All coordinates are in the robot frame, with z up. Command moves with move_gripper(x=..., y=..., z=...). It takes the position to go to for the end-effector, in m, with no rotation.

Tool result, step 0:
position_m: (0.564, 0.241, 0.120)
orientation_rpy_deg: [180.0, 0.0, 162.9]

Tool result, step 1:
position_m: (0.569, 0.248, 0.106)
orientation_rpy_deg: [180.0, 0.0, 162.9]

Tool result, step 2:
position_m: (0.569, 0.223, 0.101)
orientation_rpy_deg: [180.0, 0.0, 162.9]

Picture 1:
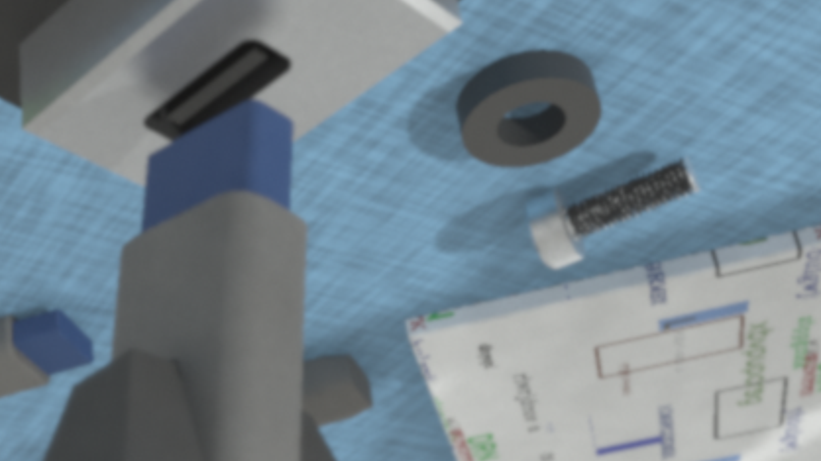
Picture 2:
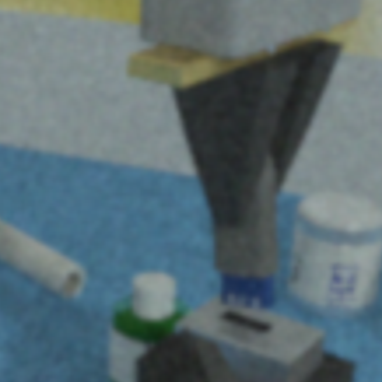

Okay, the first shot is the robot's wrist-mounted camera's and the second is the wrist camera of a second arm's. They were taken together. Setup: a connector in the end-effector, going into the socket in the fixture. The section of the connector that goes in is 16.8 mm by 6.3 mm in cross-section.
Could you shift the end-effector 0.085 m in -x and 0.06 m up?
move_gripper(x=0.484, y=0.223, z=0.161)
